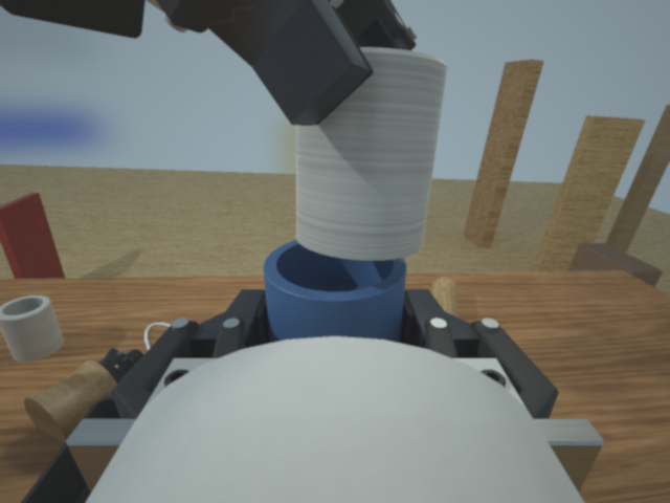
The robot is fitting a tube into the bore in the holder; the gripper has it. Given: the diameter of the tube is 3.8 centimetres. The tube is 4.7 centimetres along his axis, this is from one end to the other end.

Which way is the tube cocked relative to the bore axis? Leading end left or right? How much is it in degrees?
2.4° left
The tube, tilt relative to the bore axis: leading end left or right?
left
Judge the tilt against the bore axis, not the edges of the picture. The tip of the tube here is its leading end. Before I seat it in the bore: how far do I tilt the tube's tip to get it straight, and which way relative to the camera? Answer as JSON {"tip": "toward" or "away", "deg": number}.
{"tip": "away", "deg": 5.3}
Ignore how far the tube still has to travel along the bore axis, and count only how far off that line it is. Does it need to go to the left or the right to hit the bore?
left
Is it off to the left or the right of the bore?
right
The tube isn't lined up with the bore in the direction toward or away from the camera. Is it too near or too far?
Too near
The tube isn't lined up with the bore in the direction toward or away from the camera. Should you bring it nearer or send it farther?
Farther
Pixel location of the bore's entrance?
(335, 260)
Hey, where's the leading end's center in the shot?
(358, 237)
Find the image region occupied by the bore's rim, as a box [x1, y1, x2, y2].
[276, 238, 393, 291]
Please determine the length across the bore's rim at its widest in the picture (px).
117
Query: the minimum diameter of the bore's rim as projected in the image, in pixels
53
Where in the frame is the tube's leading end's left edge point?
(296, 234)
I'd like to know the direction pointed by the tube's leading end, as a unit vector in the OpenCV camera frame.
[-0.05, 0.94, 0.34]
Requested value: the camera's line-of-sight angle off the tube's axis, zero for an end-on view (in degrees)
72.6
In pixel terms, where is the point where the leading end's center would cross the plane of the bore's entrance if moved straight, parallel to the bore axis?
(357, 266)
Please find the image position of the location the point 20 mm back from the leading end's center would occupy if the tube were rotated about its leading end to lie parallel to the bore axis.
(360, 171)
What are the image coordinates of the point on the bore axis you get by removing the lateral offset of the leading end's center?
(335, 232)
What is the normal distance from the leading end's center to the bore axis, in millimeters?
8.4
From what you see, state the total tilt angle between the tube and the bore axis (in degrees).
5.8
